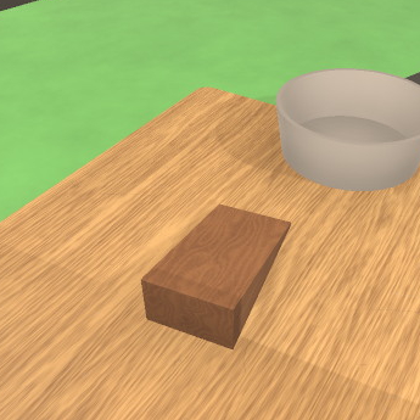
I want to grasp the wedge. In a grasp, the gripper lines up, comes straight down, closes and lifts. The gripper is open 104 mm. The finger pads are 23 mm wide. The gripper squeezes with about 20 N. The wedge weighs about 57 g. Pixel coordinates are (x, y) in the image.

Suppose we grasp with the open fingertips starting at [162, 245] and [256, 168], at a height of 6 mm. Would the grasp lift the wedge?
No.
